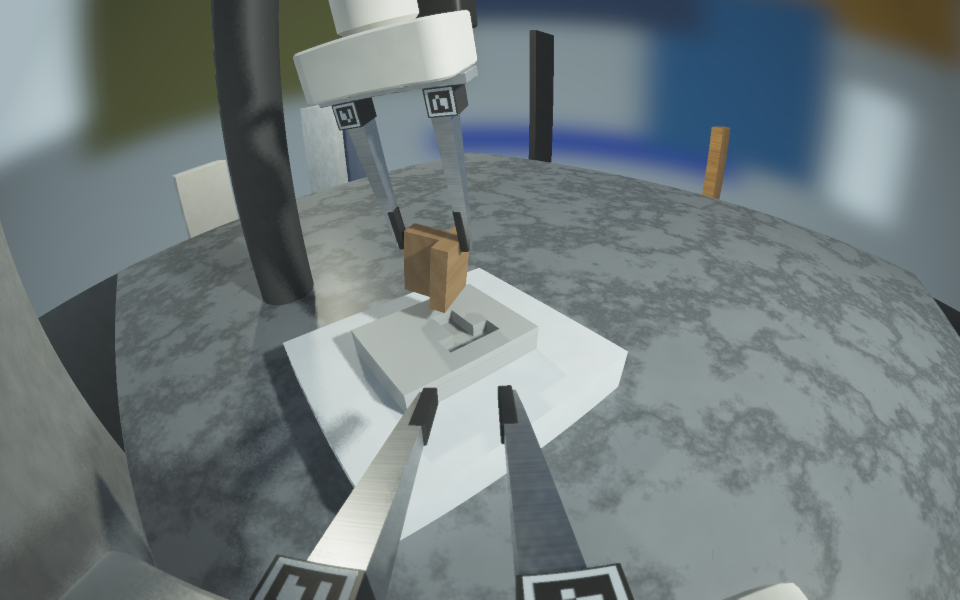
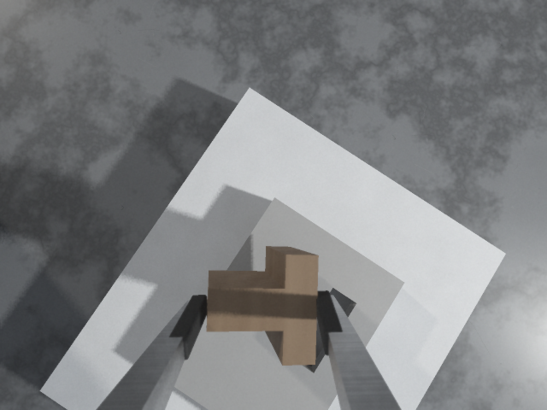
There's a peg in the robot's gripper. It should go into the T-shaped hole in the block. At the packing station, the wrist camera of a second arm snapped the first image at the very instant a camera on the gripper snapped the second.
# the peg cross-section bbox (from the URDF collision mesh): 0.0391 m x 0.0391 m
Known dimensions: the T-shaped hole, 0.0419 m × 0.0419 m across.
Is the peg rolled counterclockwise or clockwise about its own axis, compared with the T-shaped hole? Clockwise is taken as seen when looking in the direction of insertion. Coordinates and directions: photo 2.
counterclockwise
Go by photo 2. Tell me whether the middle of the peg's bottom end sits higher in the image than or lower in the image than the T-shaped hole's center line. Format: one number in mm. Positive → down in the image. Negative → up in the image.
-16.8
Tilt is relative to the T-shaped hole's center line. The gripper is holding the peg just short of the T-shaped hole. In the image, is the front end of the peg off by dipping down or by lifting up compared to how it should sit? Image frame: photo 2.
up
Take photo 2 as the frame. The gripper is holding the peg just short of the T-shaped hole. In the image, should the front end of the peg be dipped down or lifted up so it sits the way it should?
down
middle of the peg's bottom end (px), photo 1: x=432, y=291
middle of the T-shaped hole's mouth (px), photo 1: x=458, y=326
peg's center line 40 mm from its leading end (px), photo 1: x=433, y=244
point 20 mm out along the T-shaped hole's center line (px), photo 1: x=456, y=302
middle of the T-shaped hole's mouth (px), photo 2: x=301, y=315
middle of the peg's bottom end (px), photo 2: x=249, y=286
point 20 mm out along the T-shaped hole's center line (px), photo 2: x=306, y=324
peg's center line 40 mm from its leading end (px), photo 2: x=260, y=304
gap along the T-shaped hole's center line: 15.1 mm
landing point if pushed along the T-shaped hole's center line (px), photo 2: x=250, y=282
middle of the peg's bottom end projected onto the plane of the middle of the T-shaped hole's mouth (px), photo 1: x=433, y=308
